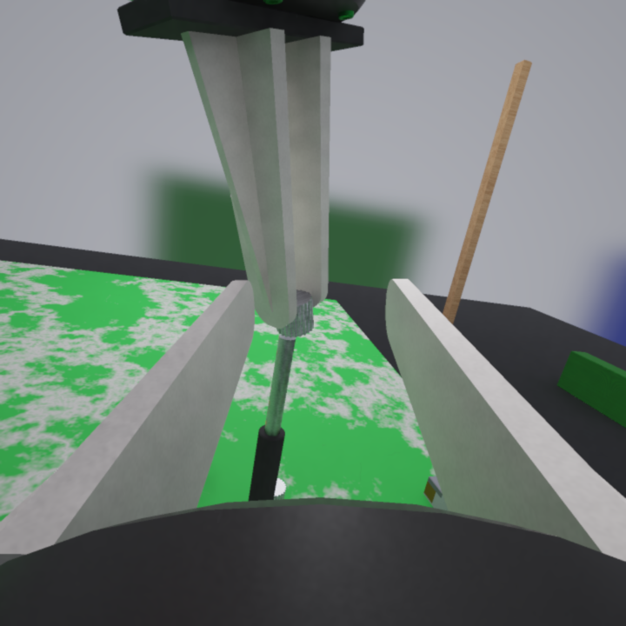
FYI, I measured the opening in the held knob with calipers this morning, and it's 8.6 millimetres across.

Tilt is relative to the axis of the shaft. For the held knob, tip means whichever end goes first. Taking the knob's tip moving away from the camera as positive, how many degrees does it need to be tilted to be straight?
-13°
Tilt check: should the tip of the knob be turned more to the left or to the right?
left
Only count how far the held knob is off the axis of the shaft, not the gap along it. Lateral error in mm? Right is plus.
2.9 mm
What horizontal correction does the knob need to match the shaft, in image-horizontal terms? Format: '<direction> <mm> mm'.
left 2.9 mm
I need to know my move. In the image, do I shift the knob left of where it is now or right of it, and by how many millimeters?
Left of it, 2.9 mm
